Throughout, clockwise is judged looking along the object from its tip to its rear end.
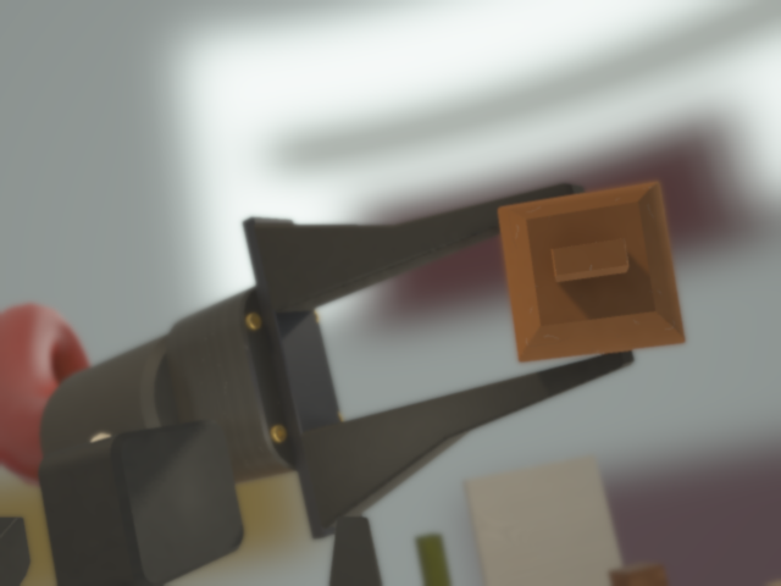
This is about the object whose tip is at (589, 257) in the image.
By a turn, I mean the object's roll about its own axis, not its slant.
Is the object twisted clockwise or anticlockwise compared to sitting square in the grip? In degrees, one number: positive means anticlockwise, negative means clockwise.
-8
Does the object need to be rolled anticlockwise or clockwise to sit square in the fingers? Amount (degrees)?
8 degrees anticlockwise
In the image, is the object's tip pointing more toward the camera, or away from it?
Toward
